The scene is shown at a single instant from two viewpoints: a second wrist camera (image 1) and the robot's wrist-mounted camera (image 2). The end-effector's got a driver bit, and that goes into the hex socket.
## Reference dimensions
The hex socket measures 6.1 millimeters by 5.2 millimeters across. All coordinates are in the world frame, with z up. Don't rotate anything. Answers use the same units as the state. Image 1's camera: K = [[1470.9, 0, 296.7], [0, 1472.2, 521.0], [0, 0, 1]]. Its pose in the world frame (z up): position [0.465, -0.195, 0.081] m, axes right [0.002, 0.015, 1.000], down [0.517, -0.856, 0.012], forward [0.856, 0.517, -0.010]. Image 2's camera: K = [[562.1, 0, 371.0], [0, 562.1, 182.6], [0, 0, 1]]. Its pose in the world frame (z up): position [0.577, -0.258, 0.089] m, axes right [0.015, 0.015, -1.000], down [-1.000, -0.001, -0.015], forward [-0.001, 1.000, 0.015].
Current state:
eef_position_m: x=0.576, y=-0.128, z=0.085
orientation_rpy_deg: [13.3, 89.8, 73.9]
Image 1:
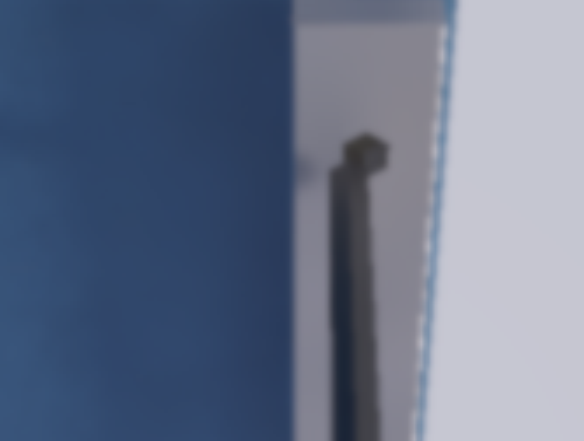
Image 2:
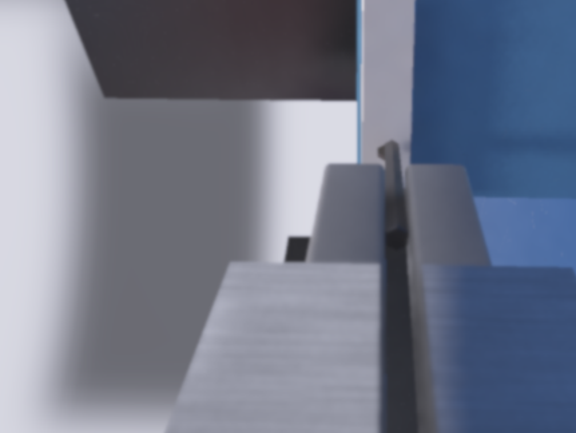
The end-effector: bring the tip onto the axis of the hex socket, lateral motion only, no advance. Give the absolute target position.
x=0.574, y=-0.127, z=0.087
